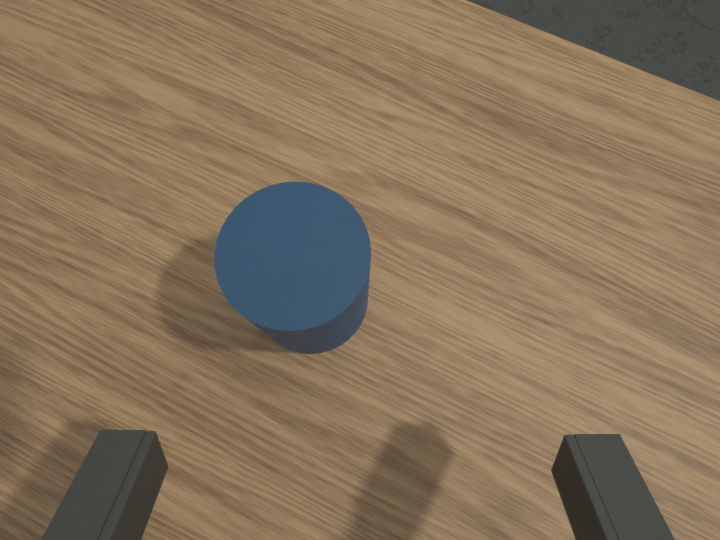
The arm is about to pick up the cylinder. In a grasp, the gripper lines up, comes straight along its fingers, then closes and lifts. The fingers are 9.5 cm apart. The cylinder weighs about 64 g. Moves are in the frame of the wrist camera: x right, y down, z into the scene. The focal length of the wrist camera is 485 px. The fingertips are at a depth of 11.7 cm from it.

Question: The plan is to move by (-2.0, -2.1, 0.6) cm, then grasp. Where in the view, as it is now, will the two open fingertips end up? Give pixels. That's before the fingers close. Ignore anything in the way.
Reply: (93, 357) and (468, 360)

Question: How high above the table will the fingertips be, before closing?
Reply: 5.1 cm

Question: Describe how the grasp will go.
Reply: The fingers miss it, and close on air.
